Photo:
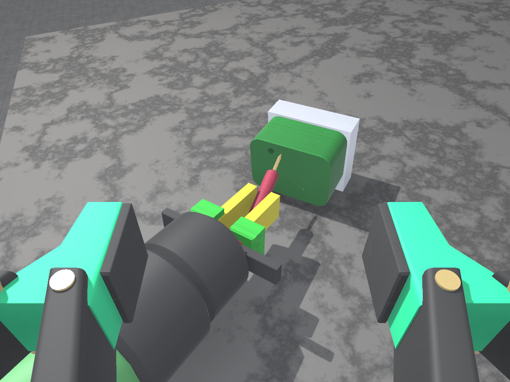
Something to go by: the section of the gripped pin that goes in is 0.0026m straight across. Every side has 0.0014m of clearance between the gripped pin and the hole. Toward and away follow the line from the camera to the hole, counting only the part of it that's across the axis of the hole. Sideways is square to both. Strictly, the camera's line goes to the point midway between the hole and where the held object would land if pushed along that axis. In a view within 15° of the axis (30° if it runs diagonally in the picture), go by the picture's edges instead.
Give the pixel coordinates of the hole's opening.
(270, 151)

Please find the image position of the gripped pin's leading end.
(281, 153)

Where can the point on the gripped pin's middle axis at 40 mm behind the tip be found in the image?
(263, 195)

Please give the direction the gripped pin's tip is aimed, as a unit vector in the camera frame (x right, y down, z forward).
[0.35, -0.80, 0.49]

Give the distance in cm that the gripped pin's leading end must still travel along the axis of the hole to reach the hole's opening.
0.02 cm

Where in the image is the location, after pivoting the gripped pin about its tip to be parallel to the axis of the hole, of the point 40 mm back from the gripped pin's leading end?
(255, 186)

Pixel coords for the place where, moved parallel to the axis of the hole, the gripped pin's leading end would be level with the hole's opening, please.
(281, 153)

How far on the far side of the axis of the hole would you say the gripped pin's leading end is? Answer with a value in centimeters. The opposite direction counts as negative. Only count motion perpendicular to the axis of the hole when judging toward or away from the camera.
-0.48

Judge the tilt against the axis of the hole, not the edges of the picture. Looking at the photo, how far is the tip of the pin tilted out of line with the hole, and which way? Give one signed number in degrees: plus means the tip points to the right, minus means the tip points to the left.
-12°

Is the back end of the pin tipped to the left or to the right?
right

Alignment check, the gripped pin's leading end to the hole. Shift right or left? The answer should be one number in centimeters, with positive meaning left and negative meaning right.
+0.74

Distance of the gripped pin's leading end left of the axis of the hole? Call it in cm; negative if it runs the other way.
-0.74

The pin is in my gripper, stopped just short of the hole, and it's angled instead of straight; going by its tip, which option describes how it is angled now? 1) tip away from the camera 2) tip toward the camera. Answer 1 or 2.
2

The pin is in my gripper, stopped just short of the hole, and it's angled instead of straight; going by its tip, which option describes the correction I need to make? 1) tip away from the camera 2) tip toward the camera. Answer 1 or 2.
1

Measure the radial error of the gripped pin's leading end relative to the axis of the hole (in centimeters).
0.89 cm
